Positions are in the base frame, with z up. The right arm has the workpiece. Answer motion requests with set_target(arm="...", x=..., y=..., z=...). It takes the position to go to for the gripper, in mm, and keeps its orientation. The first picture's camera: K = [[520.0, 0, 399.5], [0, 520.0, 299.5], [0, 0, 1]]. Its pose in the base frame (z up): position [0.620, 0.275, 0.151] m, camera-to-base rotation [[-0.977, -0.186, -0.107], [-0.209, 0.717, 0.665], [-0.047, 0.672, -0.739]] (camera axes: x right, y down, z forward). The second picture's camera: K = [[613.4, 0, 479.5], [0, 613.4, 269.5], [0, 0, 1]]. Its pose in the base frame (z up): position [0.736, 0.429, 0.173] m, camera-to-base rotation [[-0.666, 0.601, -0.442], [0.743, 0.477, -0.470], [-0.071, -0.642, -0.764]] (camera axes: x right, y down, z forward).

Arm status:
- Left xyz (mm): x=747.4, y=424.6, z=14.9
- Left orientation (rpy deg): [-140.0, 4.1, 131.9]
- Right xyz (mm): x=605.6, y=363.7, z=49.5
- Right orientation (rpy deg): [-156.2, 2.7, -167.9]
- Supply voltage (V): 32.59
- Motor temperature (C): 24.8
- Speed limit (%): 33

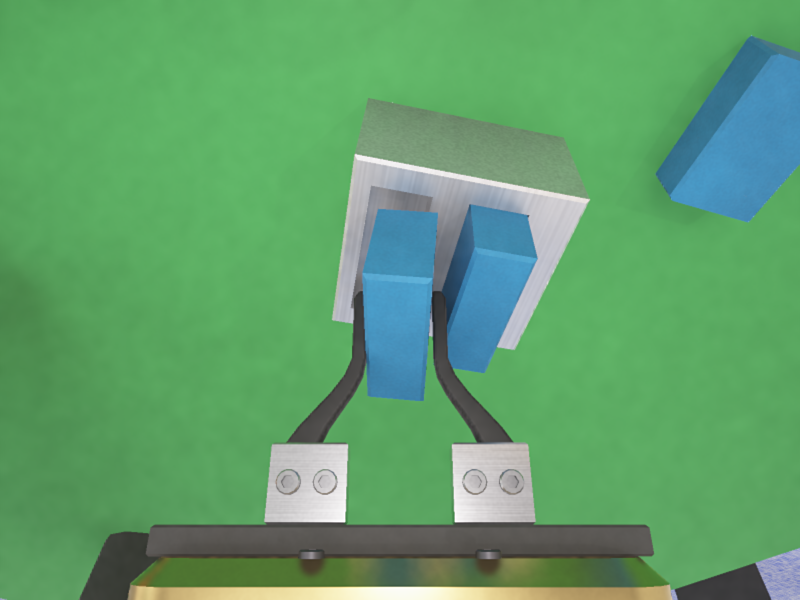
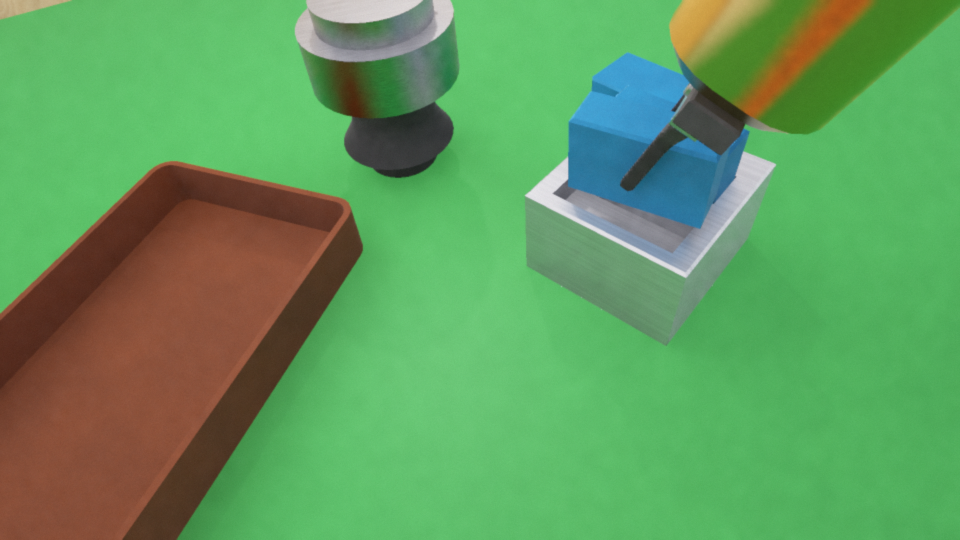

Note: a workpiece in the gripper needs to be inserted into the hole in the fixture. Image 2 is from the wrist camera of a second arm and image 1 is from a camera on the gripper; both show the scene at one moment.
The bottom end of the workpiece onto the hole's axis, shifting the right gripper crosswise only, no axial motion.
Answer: set_target(arm="right", x=611.4, y=361.7, z=49.5)

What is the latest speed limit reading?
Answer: 33%

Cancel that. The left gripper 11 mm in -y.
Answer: set_target(arm="left", x=747.4, y=413.6, z=14.9)
